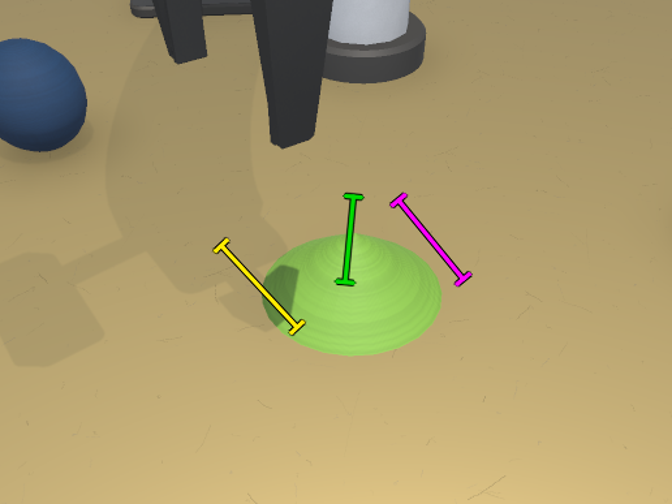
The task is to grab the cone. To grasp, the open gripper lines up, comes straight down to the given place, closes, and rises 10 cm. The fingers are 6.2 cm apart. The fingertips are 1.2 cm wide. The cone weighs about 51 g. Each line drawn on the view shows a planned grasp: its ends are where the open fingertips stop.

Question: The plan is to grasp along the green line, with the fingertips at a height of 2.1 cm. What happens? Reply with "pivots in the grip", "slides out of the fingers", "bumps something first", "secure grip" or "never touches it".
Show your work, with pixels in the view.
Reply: Open fingertips: (345, 282) and (353, 196)
Way in: clear.
The fingers overlap it by 1.0 cm from their tips.
They meet a corner or a slope.
That's too steep for friction to hold.
Answer: slides out of the fingers
